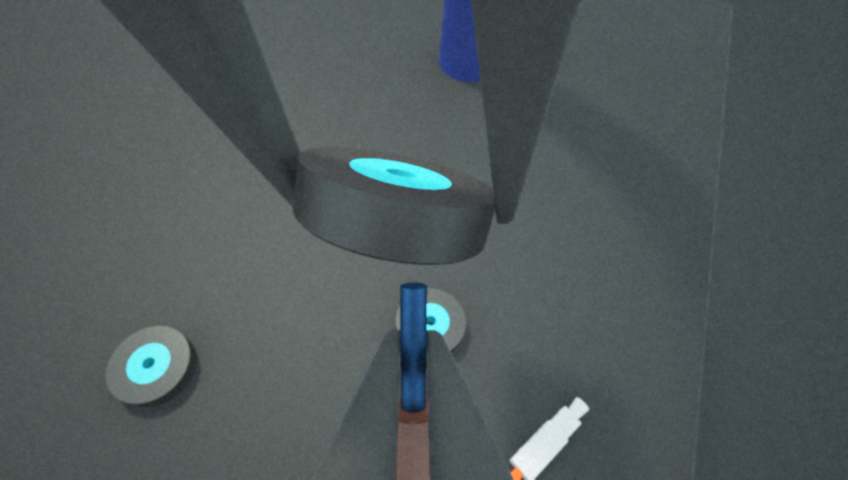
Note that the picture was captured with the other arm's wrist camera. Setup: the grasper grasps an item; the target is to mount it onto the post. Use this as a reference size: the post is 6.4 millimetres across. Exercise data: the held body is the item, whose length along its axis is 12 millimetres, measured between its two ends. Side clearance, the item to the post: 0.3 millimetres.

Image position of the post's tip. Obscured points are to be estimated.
[413, 285]

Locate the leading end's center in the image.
[391, 223]

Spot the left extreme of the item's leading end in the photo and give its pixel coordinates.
[294, 205]

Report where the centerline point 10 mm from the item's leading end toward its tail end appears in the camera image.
[399, 181]

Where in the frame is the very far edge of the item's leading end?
[396, 198]

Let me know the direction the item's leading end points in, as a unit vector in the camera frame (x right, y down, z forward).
[-0.21, 0.91, 0.35]

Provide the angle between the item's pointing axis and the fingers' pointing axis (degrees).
31.8

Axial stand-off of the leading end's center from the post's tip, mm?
14.6 mm

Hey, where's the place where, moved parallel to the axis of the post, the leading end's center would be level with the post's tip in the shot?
[391, 285]

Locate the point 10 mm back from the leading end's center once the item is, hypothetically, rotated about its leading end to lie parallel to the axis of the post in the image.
[390, 179]

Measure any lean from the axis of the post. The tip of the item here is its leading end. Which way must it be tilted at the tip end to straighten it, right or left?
right

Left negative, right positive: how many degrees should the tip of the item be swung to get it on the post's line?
11.1°

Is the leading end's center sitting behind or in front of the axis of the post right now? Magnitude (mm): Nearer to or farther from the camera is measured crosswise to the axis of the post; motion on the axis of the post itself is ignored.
0.6 mm behind

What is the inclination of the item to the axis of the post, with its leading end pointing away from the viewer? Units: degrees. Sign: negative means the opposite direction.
12.4

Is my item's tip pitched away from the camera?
Yes.
